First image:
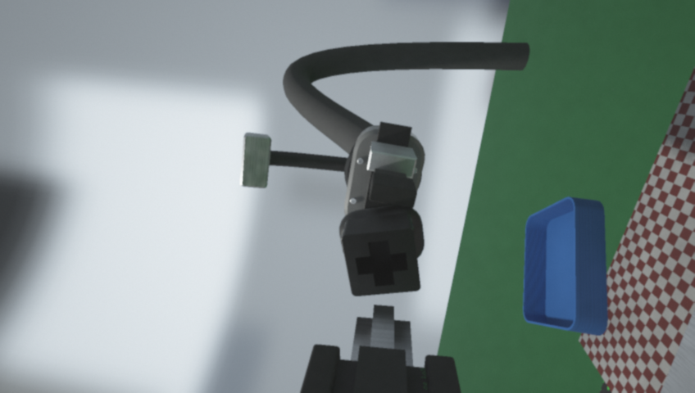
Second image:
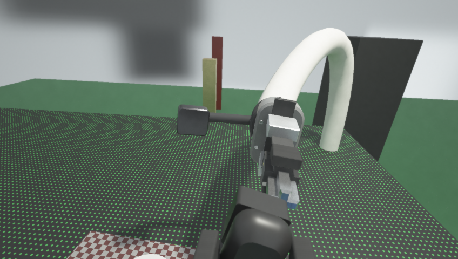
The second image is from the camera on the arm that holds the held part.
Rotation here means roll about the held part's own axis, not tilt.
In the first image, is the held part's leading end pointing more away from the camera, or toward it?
toward

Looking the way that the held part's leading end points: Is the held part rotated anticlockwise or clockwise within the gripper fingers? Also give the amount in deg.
18.9° clockwise
